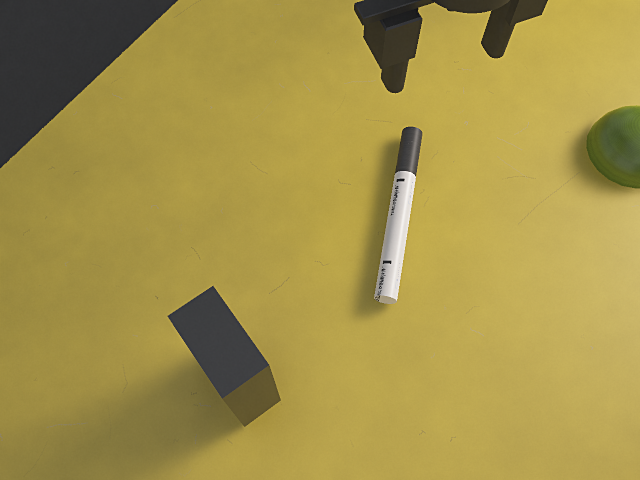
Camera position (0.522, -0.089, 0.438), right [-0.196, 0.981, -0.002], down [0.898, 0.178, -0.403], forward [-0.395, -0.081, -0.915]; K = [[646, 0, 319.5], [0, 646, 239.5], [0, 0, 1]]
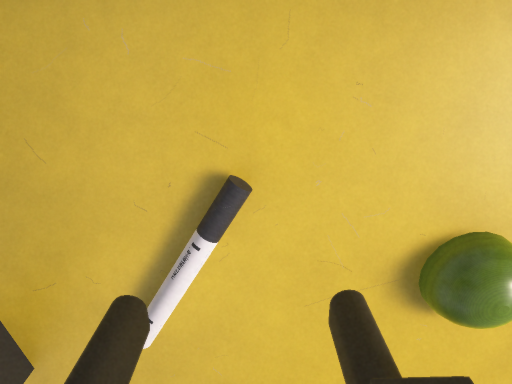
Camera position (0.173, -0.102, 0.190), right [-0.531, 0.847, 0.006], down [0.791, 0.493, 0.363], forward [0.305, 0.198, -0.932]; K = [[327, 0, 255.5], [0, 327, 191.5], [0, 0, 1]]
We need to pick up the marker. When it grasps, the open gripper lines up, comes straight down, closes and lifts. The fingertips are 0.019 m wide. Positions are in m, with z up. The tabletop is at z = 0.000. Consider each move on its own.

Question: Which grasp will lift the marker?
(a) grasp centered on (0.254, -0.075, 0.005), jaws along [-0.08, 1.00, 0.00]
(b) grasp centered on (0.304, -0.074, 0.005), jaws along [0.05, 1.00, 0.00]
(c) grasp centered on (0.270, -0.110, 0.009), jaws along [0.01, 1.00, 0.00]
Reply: (a)

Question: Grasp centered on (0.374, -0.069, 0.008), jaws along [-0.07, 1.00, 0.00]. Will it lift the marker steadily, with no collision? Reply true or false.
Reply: true

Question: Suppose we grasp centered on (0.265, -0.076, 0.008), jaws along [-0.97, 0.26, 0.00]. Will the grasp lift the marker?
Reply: No.

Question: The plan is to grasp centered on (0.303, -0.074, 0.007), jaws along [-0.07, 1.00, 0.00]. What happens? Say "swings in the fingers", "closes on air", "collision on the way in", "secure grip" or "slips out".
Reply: secure grip

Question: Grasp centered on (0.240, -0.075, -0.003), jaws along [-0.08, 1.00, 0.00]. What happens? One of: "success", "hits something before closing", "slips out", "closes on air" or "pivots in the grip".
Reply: hits something before closing

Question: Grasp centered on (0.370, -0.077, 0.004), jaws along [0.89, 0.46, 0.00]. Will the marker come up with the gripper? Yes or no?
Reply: No
